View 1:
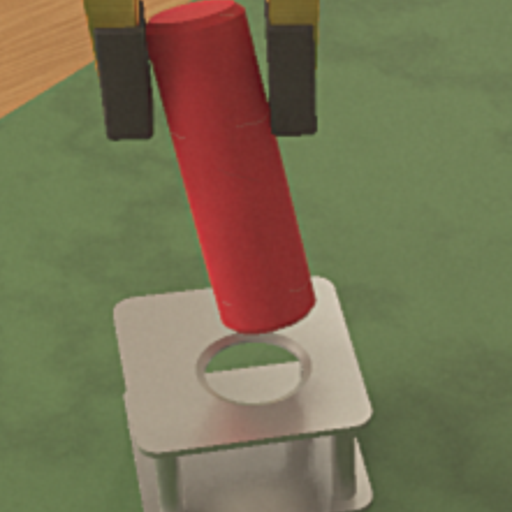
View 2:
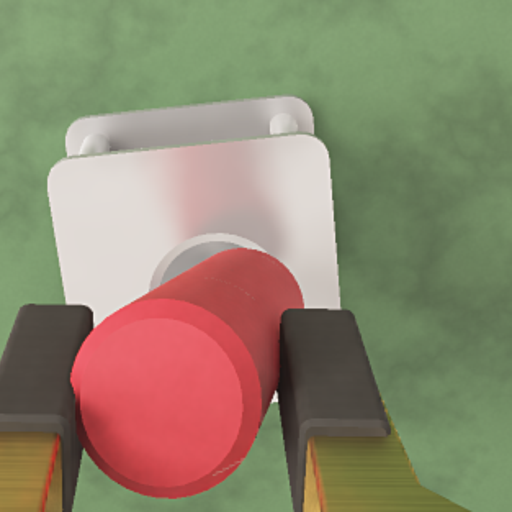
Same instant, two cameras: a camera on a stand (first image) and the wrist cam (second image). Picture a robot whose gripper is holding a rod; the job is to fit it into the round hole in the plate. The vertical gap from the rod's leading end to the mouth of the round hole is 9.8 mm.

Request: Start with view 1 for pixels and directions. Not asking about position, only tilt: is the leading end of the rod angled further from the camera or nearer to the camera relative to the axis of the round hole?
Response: Nearer
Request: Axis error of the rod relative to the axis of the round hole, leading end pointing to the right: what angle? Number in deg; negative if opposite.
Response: +10.6
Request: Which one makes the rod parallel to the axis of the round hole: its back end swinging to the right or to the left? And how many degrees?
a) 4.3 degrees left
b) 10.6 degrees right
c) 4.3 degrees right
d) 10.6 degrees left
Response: b
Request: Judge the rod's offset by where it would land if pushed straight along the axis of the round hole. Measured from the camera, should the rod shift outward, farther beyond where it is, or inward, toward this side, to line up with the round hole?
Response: Inward
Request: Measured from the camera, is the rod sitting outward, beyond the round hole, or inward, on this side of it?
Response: Outward
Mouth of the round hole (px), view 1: (253, 367)
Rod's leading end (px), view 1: (271, 318)
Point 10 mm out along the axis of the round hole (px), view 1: (251, 327)
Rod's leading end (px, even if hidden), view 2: (244, 308)
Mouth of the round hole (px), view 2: (217, 296)
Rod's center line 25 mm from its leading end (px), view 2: (218, 337)
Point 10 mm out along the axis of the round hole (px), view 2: (218, 326)
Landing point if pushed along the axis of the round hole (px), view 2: (241, 280)
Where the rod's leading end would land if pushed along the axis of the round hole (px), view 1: (273, 356)
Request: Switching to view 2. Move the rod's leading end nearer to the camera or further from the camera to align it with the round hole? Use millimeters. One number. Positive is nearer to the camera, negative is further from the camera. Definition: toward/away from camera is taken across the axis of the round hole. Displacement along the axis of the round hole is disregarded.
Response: -3
